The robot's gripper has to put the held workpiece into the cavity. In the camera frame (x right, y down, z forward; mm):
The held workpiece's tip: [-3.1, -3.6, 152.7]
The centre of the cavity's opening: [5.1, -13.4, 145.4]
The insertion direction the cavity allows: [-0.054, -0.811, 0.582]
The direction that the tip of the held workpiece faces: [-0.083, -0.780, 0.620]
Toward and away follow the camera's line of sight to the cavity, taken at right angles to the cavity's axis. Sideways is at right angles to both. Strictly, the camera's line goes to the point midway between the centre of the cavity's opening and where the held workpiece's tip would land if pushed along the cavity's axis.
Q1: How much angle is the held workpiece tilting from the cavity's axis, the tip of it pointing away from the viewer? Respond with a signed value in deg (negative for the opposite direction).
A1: 3

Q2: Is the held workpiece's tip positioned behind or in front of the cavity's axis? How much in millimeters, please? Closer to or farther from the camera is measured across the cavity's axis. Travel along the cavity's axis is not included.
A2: behind, 11.2 mm

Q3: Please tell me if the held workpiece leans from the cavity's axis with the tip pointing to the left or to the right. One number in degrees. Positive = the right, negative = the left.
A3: -2

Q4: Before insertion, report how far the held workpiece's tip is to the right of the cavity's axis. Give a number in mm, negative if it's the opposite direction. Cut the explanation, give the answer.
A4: -9.0
